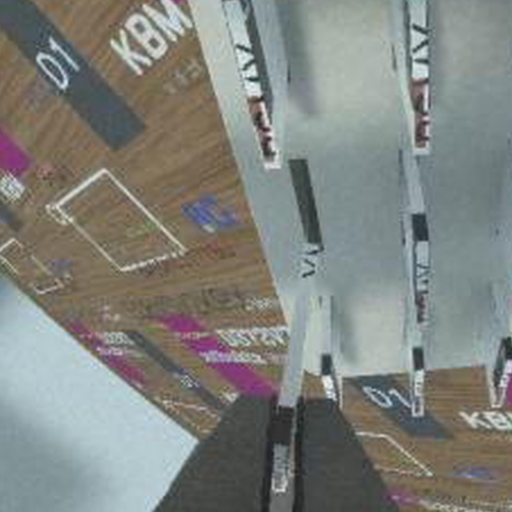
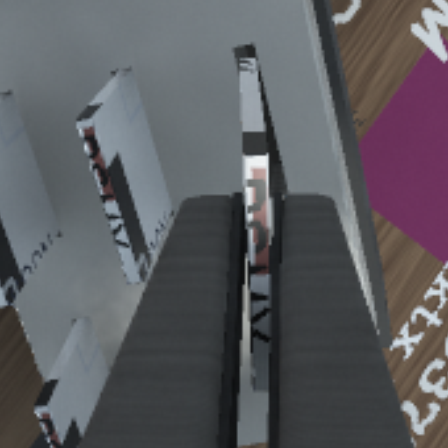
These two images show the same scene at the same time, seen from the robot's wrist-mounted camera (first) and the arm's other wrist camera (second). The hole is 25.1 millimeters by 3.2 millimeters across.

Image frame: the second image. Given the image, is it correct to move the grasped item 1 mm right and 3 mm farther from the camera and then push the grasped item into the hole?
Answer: No. Tilt the grasped item's rear end 5.7° left and 2.4° farther from the camera, pivoting on its leading end. Roll it 10.9° counterclockwise, as seen from its rear end. Then make that move, and slide it straight in.

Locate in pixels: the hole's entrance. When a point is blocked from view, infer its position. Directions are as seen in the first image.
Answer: (307, 209)

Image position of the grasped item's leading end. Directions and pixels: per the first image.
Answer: (307, 287)

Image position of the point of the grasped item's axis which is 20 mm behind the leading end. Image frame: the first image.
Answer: (291, 396)

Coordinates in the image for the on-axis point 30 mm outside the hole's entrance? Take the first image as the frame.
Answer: (304, 357)

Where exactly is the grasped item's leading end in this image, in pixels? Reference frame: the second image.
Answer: (250, 146)

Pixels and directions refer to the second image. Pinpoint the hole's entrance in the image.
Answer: (261, 123)

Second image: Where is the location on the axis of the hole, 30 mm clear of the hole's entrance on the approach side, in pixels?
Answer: (244, 219)

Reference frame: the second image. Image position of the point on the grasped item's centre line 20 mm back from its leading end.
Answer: (255, 217)

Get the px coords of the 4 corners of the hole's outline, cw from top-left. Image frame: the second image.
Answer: (232, 47), (253, 43), (289, 194), (269, 198)

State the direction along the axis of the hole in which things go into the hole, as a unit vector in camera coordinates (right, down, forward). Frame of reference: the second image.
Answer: [-0.01, -0.30, 0.95]

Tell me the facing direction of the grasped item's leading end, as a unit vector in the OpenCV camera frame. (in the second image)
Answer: [-0.11, -0.28, 0.95]

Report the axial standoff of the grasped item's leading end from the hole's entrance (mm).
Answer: 15

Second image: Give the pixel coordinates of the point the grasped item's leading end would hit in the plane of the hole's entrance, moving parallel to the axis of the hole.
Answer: (258, 107)

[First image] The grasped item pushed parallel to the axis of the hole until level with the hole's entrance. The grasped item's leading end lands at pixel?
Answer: (308, 219)

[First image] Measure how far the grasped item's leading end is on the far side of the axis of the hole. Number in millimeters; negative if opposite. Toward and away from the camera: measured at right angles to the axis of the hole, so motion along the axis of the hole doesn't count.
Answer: 3
